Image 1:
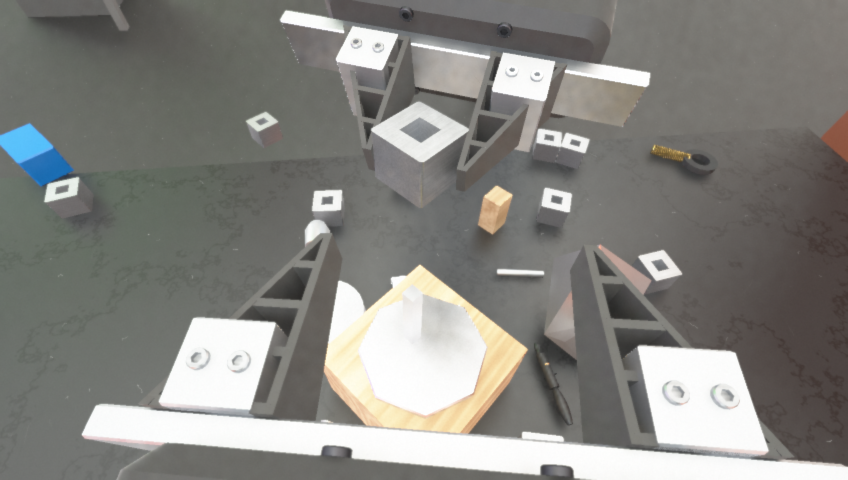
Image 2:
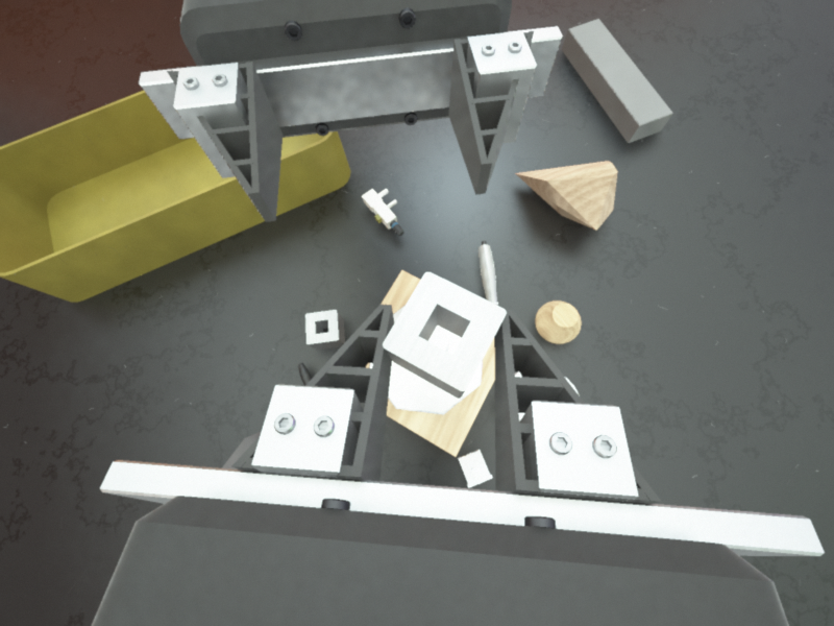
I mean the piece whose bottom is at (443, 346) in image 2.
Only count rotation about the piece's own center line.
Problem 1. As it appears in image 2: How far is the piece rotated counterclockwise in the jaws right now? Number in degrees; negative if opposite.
-26
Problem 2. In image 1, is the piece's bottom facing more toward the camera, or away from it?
away
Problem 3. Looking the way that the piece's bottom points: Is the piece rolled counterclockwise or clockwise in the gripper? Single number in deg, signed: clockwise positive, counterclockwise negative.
26
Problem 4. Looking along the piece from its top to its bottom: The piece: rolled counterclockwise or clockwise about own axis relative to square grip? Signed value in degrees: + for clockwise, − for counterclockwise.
26
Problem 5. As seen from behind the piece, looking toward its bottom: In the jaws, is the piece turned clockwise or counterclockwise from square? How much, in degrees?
clockwise, 26 degrees
